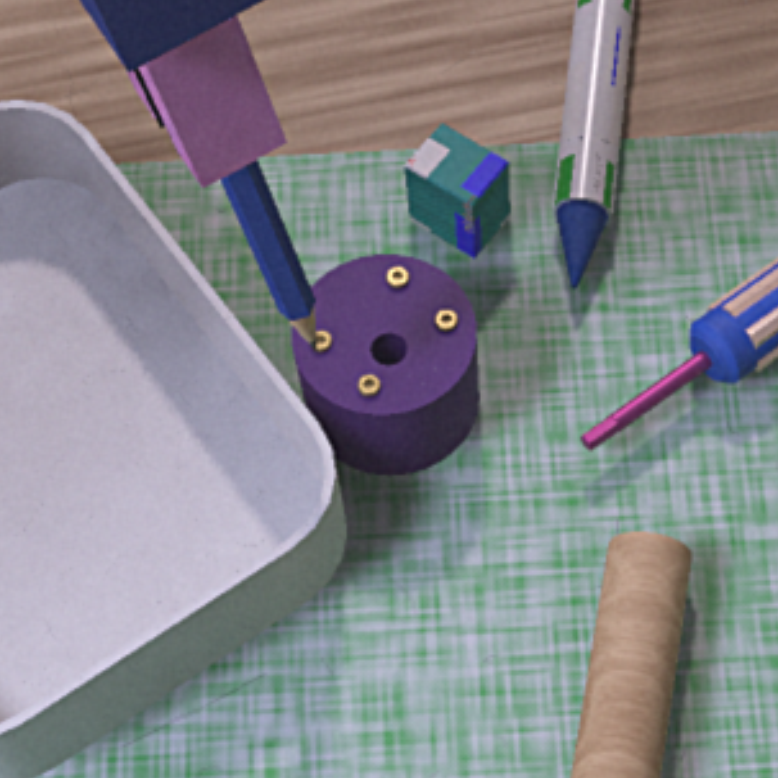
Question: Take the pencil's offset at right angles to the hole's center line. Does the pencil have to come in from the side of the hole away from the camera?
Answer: No
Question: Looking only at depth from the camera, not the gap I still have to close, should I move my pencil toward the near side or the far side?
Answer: Toward the far side.
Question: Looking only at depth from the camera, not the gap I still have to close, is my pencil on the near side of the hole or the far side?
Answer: It's on the near side.
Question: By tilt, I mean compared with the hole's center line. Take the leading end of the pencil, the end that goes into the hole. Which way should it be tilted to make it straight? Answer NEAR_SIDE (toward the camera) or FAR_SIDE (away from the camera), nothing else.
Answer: FAR_SIDE
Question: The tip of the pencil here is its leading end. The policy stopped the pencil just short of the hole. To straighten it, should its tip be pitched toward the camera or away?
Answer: Its tip should be pitched away from the camera.
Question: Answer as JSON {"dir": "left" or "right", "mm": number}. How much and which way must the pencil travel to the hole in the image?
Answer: {"dir": "right", "mm": 18.3}
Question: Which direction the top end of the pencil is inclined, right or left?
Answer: It is inclined to the left.
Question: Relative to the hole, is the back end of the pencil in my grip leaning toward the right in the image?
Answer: No
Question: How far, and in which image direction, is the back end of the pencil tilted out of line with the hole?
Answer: 8° to the left
